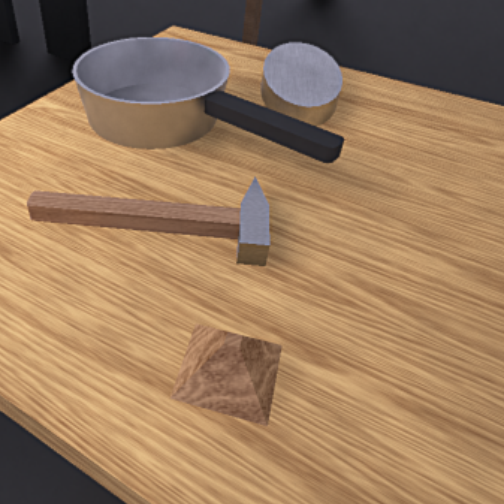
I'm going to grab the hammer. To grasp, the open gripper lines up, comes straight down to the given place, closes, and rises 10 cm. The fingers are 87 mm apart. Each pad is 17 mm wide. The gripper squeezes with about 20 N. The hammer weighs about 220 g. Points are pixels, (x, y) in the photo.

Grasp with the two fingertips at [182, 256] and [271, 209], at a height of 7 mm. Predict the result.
It's held firmly, and lifts cleanly.
